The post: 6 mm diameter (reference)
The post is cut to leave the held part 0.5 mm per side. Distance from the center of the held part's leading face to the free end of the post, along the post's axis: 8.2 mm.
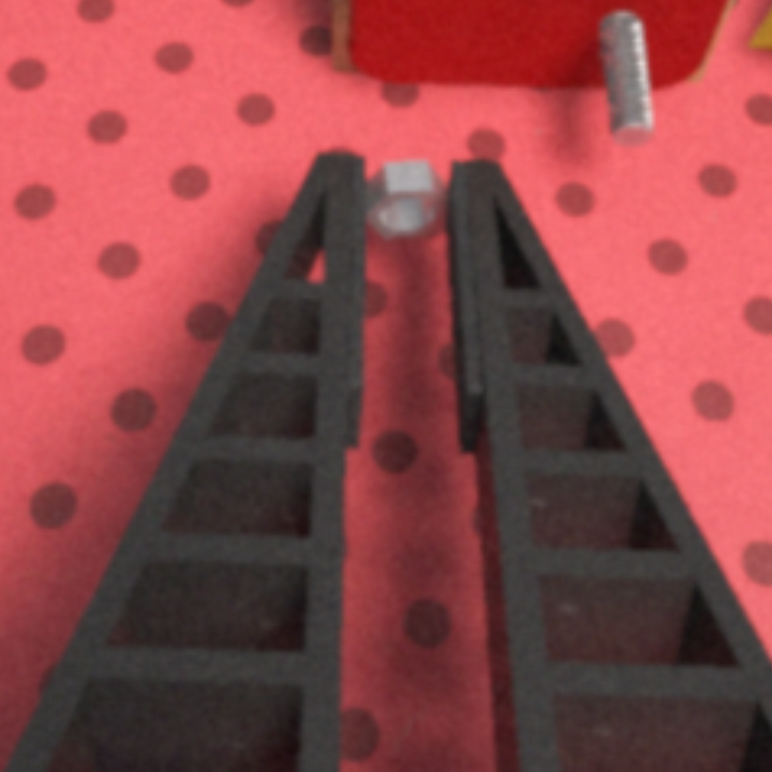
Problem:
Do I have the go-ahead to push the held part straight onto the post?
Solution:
Not yet. Swing the held part's back end 7° left and 7° farther from the camera, pivoting on its leading end. Move the held part 0.0306 m right and 0.0056 m farther from the camera. Then slide it straight on.
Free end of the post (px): [632, 137]
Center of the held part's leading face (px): [403, 182]
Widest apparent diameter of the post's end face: 43 px
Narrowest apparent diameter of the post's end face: 22 px
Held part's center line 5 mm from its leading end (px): [408, 213]
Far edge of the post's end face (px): [632, 148]
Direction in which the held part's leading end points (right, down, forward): [-0.13, -0.72, 0.68]
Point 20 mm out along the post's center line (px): [648, 271]
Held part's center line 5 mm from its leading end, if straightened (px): [403, 216]
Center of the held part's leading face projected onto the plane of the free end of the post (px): [402, 128]
